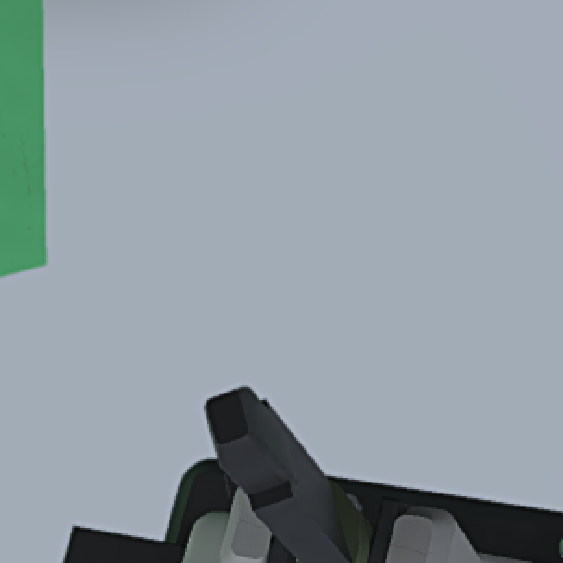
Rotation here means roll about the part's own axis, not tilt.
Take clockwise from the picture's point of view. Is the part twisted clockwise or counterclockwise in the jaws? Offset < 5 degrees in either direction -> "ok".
Counterclockwise
